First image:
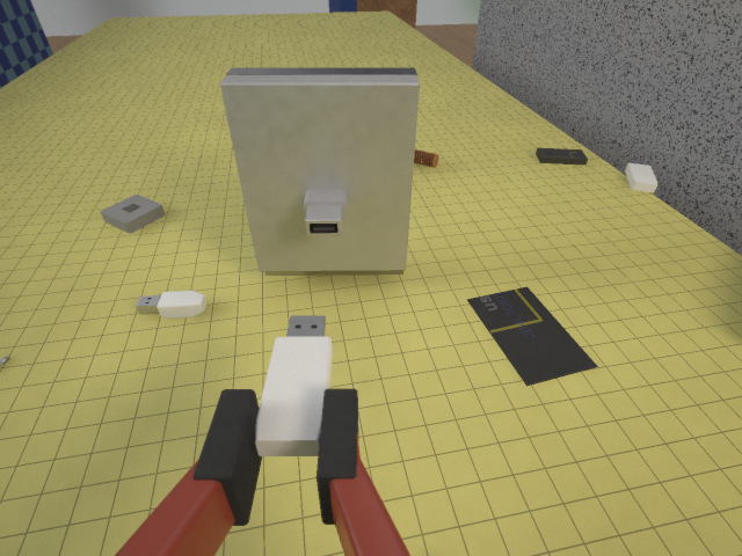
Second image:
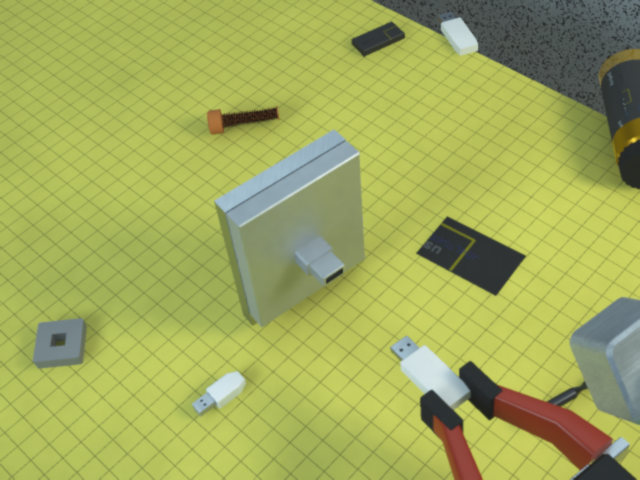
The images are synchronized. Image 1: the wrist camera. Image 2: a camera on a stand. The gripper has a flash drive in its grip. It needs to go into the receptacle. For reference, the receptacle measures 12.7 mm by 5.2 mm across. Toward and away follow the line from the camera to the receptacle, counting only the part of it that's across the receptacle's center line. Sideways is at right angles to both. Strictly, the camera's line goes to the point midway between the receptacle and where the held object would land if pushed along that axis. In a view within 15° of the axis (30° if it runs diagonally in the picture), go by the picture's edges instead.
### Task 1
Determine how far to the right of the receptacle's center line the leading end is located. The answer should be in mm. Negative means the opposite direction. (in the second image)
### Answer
-1
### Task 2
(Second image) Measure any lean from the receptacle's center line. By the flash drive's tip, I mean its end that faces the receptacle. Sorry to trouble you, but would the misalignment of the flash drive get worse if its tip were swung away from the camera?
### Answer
Yes
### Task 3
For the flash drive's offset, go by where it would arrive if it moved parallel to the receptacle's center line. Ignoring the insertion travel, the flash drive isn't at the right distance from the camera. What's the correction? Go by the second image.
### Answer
Move it farther from the camera.
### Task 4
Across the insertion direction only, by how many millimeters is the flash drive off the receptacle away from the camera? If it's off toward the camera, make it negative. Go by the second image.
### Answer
-1 mm
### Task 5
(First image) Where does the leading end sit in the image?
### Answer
[308, 320]
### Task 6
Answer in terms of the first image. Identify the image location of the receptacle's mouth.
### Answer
[323, 228]
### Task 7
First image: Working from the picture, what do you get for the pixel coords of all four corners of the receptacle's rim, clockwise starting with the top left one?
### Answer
[309, 223], [337, 223], [337, 233], [310, 233]
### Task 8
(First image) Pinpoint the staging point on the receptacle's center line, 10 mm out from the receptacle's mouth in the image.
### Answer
[322, 240]
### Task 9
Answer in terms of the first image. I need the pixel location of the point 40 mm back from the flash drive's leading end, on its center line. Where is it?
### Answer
[292, 418]
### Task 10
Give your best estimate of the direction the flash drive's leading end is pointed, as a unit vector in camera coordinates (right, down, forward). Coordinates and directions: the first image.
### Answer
[-0.01, -0.59, 0.81]
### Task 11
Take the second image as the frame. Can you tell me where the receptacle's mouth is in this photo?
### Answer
[334, 275]
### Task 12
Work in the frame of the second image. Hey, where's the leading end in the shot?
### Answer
[398, 343]
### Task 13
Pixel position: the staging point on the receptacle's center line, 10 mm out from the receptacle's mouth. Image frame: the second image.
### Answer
[345, 286]
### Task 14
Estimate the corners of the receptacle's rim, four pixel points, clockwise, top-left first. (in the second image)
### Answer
[325, 279], [342, 267], [343, 272], [326, 284]
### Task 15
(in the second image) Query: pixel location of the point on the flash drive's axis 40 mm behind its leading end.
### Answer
[447, 391]
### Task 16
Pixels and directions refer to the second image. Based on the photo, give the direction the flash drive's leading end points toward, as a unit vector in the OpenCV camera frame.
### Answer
[-0.59, -0.56, 0.58]
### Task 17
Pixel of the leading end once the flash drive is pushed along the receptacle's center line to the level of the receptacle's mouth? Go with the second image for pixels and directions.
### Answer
[332, 276]
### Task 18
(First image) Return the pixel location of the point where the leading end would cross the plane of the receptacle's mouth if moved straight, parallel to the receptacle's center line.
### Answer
[320, 226]
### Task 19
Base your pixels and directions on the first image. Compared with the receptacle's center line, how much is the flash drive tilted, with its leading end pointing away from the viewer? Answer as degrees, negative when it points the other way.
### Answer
4
